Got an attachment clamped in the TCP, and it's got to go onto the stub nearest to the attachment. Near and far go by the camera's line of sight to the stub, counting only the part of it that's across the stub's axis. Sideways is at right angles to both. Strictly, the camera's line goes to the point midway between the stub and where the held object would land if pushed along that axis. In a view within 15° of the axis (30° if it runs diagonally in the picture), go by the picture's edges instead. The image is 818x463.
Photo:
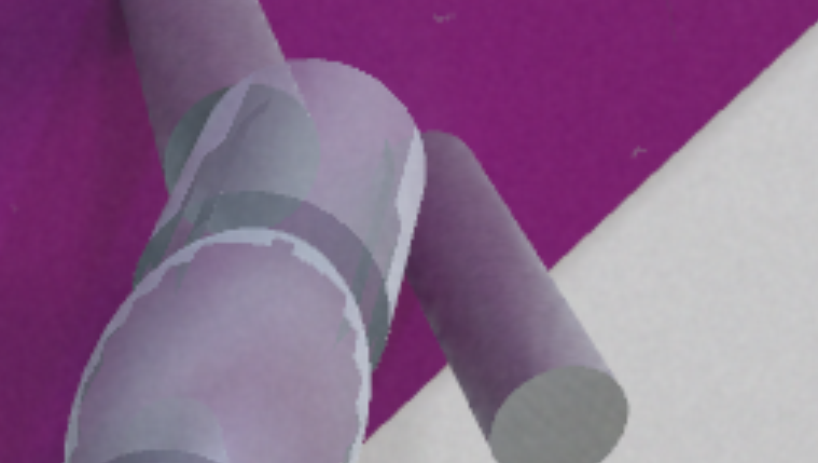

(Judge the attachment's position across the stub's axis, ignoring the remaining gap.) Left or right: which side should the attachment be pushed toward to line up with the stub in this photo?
left
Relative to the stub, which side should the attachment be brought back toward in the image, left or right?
Left
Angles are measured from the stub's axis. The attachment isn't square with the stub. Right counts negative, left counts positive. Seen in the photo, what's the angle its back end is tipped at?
19°
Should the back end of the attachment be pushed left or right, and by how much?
Right, 19°
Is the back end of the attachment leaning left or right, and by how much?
Left, 19°
